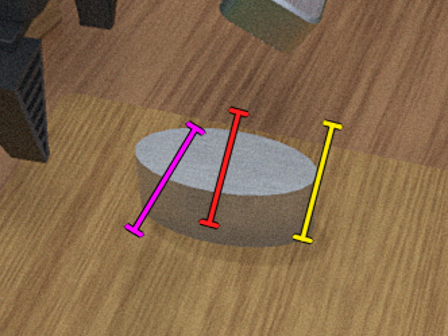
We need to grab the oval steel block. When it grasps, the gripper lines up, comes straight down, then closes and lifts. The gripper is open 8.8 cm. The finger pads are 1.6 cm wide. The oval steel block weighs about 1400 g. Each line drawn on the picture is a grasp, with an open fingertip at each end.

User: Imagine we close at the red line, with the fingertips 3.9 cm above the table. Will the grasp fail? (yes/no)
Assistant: no
